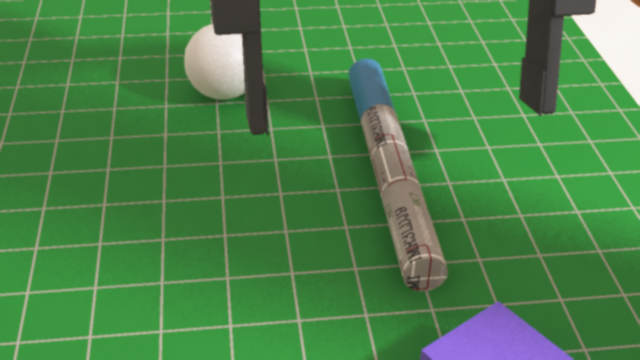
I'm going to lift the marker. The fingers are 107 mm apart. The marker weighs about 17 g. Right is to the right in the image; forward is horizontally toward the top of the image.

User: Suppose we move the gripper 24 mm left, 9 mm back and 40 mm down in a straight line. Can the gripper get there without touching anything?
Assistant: No.
